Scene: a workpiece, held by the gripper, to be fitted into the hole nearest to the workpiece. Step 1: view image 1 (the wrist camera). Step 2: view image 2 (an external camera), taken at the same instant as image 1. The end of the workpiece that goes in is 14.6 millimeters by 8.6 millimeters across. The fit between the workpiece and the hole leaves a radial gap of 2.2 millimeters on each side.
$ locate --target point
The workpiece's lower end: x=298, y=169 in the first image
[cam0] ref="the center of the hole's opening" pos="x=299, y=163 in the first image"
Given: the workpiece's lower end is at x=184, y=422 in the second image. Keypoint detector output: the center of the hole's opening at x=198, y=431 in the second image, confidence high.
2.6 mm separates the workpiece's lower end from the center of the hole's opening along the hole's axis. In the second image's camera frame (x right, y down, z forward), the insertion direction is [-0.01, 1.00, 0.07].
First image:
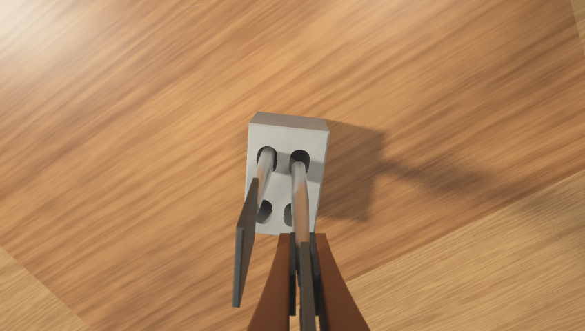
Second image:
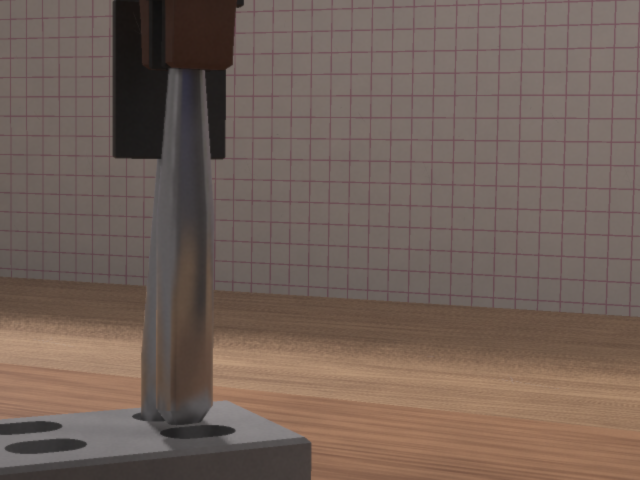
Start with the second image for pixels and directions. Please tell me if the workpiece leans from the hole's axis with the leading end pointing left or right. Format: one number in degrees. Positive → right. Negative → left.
0.0

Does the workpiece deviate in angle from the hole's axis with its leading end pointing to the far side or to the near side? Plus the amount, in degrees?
far side, 0.1°

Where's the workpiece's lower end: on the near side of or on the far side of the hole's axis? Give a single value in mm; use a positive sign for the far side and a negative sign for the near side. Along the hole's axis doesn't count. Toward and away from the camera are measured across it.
-1

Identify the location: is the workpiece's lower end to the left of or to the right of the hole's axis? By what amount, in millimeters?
left, 3 mm

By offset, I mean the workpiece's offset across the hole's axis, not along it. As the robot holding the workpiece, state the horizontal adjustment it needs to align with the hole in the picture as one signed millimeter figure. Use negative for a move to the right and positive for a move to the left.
-3 mm
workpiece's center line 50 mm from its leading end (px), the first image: x=300, y=205
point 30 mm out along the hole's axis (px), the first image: x=300, y=181
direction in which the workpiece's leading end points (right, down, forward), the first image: [0.00, -0.33, 0.94]
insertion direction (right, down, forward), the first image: [0.00, -0.33, 0.94]
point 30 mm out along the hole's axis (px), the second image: x=199, y=311
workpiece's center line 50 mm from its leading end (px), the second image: x=185, y=219
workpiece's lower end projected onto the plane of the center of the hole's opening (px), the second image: x=184, y=432
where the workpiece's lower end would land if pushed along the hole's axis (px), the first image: x=298, y=168
